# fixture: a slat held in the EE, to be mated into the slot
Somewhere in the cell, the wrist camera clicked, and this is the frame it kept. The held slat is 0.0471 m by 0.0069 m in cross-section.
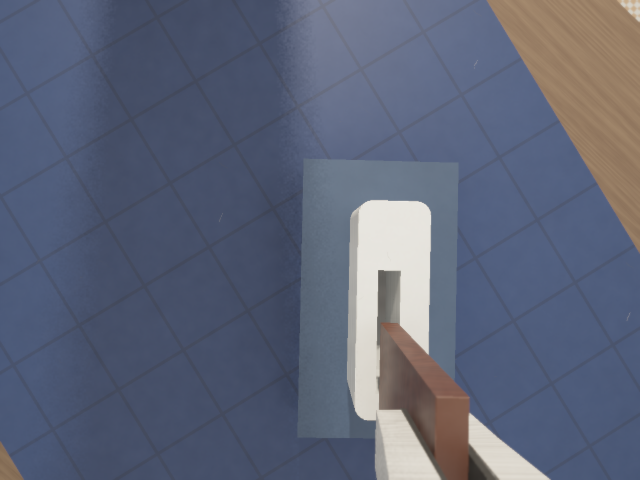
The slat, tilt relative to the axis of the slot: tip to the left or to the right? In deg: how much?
right, 2 deg
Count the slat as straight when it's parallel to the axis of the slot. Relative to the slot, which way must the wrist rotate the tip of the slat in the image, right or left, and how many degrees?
Left, 2 degrees
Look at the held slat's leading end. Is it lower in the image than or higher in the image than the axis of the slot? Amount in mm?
lower, 19.6 mm
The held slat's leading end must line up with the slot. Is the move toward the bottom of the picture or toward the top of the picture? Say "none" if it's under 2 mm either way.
up
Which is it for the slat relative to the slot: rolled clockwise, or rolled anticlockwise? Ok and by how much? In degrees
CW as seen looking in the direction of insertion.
0 deg
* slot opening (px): [388, 332]
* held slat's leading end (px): [387, 382]
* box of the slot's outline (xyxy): [375, 270, 400, 394]
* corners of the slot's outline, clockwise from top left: [378, 270], [400, 270], [398, 394], [375, 393]
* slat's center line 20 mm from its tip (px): [397, 402]
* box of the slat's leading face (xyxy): [378, 322, 397, 441]
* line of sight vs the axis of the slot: 17 deg
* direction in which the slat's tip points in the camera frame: [0.00, 0.01, 1.00]
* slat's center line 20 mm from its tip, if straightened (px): [399, 402]
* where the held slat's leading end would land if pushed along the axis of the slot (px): [387, 381]
